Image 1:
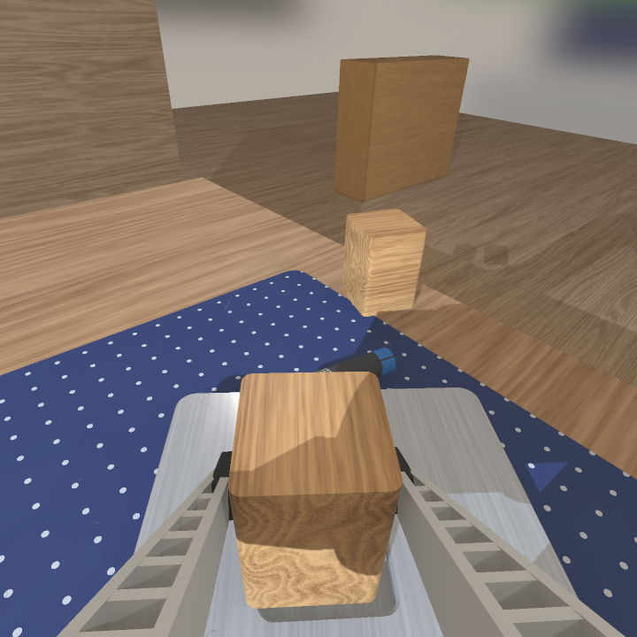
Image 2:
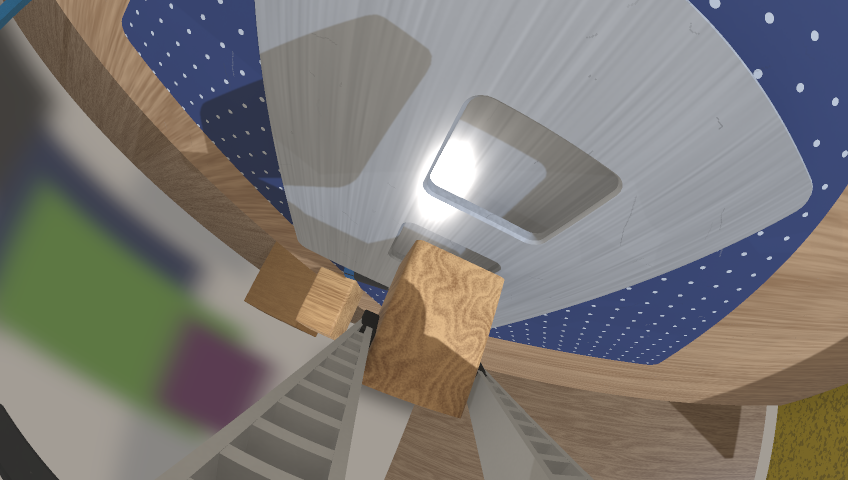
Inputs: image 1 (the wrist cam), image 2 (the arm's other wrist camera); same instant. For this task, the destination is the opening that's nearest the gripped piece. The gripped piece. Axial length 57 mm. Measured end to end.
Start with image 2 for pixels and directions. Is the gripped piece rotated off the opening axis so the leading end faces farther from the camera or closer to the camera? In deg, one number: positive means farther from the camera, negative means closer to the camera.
0
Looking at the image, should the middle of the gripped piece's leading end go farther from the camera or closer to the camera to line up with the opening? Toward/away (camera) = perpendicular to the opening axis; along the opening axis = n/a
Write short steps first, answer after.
Image 2: leading end at (447, 273), opening at (439, 260)
Image 1: leading end at (309, 539), opening at (325, 545)
Let g be the gap along the axis, d the offset away from image 2's camera, and s the offset to the right in image 2
s ≈ 5.1 mm
In image 2 it looks 3.9 mm out along the axis: 0.92 g + 0.4 d - 0.01 s = 3.9
In image 1 it looks 1.3 mm out along the axis: 0.46 g + 0.84 d - 0.3 s = 1.3
Solving: g = 3.7 mm, d = 1.3 mm
Final answer: Closer
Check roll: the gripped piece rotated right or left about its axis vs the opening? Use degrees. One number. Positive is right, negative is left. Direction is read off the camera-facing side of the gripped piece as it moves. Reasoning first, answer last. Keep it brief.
Across its leading end, its midline runs from (406, 254) to (485, 290)
Matched to the opening, that would run from (406, 254) to (485, 290)
So it's rolled about 0°
Final answer: 0
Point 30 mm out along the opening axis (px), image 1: (328, 493)
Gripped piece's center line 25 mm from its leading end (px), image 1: (310, 495)
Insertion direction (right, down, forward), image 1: [-0.03, 0.82, 0.57]
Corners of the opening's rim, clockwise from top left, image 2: (406, 220), (502, 266), (463, 289), (388, 256)
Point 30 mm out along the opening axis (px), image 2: (415, 323)
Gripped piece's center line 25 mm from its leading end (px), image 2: (428, 325)
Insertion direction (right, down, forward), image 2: [0.34, -0.83, 0.44]
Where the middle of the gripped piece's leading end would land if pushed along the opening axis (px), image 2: (449, 265)
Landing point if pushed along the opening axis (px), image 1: (309, 545)
